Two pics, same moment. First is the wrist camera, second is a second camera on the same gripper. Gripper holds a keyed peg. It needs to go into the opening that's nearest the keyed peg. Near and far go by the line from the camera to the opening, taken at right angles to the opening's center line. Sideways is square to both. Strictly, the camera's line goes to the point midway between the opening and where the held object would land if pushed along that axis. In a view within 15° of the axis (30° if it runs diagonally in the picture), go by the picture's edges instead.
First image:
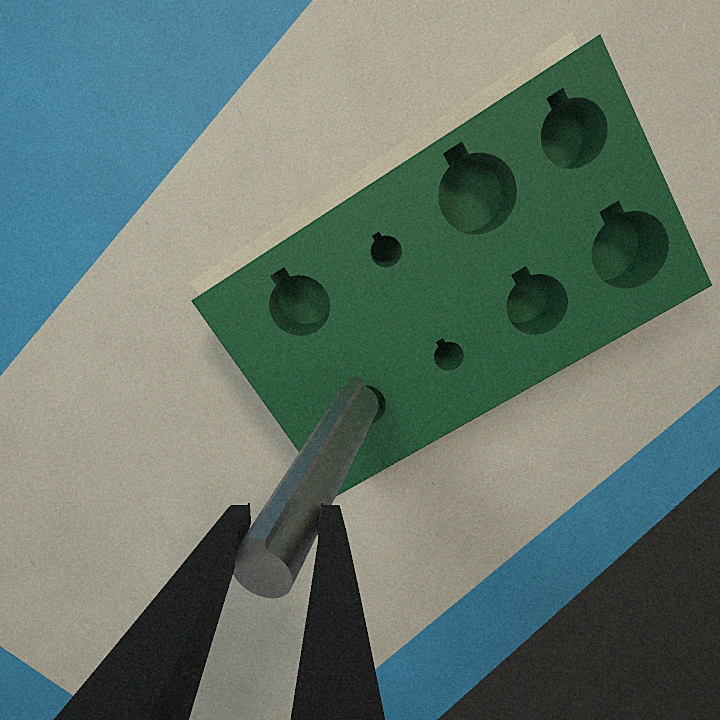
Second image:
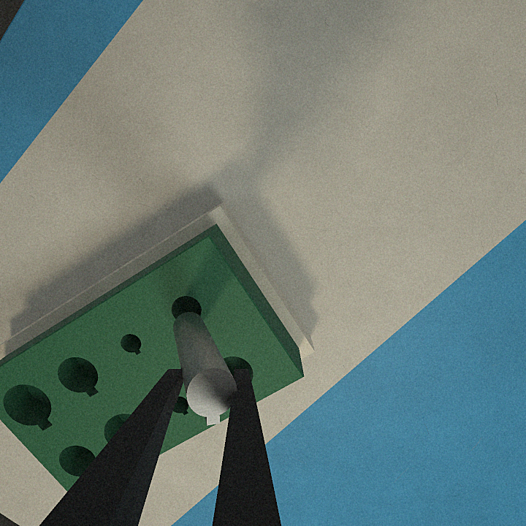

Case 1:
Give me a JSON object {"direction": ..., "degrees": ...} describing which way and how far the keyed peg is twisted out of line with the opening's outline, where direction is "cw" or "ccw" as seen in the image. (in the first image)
{"direction": "cw", "degrees": 32}
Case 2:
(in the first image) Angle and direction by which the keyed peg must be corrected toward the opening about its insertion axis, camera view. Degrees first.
32° counterclockwise
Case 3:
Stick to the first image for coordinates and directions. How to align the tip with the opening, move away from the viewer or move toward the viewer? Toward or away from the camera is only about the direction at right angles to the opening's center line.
Away
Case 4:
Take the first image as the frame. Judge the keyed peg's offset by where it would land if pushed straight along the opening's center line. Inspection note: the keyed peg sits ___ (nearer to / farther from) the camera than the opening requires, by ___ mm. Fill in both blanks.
Nearer to, 5.8 mm
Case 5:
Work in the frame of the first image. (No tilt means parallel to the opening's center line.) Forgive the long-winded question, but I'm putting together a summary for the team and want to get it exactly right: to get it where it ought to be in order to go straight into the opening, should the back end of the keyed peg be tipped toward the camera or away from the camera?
Toward
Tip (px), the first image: (357, 402)
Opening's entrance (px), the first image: (365, 405)
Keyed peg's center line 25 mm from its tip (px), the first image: (339, 434)
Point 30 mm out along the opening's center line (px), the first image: (365, 431)
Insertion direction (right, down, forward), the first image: [0.00, -0.27, 0.96]
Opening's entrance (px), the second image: (186, 310)
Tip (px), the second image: (188, 327)
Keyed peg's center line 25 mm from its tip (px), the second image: (193, 338)
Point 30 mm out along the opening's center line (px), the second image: (176, 331)
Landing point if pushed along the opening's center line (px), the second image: (192, 318)
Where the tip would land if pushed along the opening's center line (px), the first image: (357, 393)
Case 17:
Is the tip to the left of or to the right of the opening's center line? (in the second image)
Right
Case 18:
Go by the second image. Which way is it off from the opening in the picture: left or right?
Right
